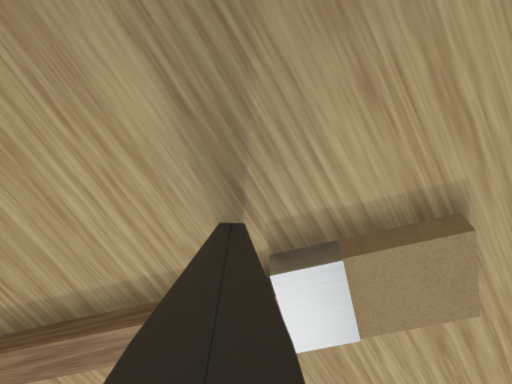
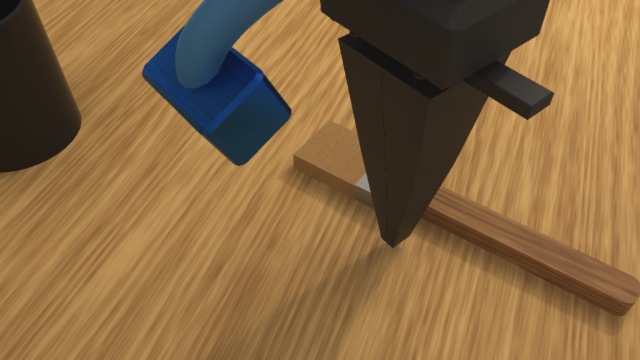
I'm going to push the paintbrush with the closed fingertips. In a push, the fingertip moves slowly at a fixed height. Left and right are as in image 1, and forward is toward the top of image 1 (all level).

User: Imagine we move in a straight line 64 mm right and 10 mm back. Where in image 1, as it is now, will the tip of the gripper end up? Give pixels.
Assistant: (405, 259)

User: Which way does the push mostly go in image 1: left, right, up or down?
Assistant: right

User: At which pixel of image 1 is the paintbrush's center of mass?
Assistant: (257, 309)

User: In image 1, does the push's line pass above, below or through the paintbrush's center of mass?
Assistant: Above it

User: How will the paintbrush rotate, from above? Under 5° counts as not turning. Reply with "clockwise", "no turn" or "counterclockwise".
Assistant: clockwise
